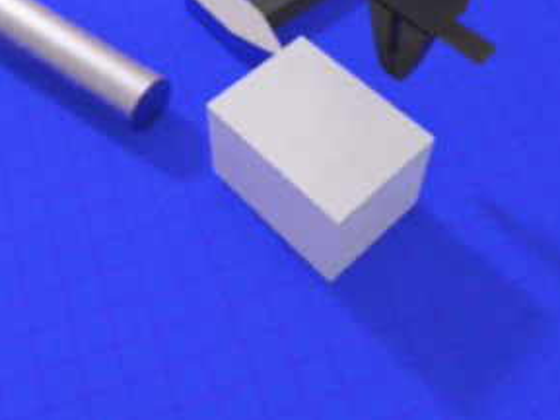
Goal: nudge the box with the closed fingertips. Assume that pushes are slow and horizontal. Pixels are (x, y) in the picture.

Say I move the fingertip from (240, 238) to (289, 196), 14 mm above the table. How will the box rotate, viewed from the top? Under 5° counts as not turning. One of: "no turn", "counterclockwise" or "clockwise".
no turn
